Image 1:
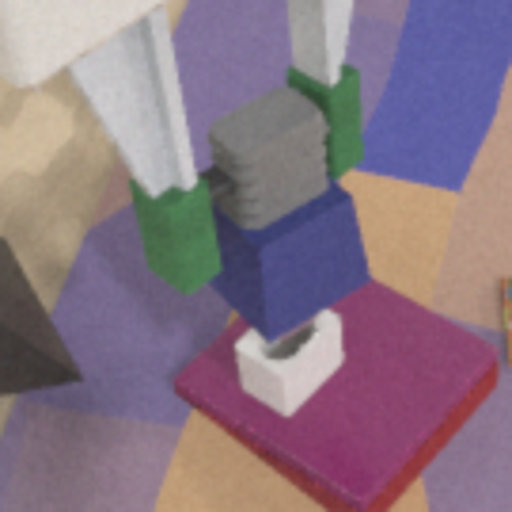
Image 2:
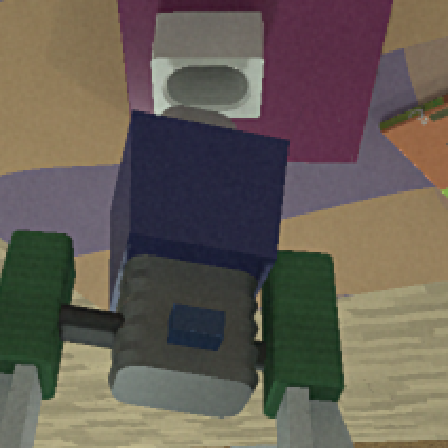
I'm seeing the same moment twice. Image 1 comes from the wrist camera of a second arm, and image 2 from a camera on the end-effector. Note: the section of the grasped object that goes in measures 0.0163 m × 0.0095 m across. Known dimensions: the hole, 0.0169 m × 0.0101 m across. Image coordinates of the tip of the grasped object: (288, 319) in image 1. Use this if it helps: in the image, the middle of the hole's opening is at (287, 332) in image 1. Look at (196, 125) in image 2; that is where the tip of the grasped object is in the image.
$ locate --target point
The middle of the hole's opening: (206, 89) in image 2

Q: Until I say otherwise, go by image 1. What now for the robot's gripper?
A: Roll the grasped object 14 degrees counterclockwise, as seen from its rear end. Shift the grasped object 1 mm left and 3 mm to the far side. Then push it straight in.
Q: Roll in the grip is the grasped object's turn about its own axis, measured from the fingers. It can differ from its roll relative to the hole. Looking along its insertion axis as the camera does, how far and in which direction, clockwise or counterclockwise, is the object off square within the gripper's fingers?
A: It's 9° clockwise off square in the fingers.
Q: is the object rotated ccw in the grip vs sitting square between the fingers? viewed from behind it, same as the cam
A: no
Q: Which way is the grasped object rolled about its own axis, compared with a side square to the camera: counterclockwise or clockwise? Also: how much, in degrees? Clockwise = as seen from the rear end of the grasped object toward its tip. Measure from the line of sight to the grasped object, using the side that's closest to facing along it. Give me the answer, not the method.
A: 31 degrees counterclockwise
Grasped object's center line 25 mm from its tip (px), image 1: (279, 243)
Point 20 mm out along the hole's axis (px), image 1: (280, 275)
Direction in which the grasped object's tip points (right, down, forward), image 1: [0.13, 0.56, 0.82]
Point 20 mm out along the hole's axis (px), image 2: (203, 157)
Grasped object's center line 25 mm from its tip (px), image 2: (191, 218)
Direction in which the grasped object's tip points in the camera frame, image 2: [0.08, -0.79, 0.61]
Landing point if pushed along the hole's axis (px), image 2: (198, 99)
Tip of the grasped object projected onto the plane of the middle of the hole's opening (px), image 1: (291, 342)
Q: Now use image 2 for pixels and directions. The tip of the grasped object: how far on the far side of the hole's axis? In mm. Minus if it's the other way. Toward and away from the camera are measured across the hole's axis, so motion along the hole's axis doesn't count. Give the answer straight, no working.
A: 3
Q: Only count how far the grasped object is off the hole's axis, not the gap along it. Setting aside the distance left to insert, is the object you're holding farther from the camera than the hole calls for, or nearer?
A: Farther
